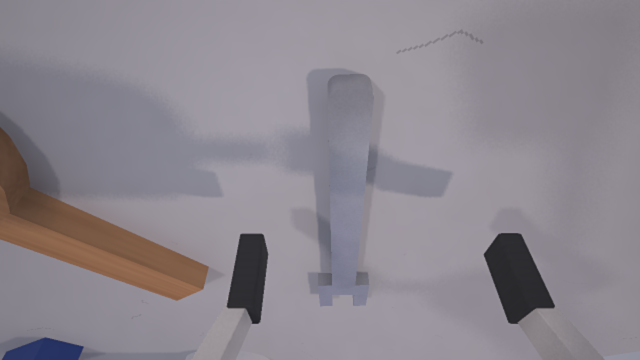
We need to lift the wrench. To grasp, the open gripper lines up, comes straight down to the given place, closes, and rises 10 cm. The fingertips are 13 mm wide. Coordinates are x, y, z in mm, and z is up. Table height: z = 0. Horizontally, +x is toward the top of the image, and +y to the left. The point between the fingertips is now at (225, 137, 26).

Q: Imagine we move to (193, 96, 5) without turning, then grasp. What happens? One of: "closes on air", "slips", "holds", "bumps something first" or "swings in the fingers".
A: bumps something first

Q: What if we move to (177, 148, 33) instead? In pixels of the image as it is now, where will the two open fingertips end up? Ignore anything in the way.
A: (252, 309) and (432, 309)

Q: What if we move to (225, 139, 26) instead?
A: (260, 244) and (484, 244)

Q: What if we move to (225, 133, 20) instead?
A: (278, 231) and (494, 231)
